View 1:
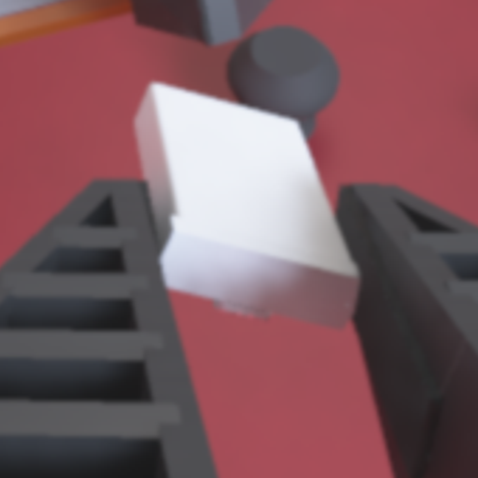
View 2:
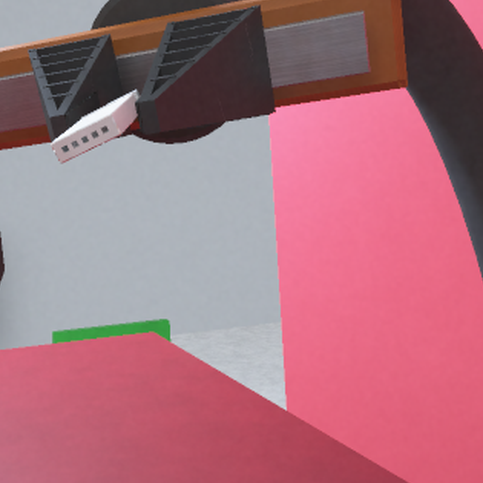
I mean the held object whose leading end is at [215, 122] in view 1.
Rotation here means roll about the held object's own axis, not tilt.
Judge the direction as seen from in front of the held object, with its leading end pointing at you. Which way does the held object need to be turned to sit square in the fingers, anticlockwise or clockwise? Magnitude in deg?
clockwise, 16 degrees
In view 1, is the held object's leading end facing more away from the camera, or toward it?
away
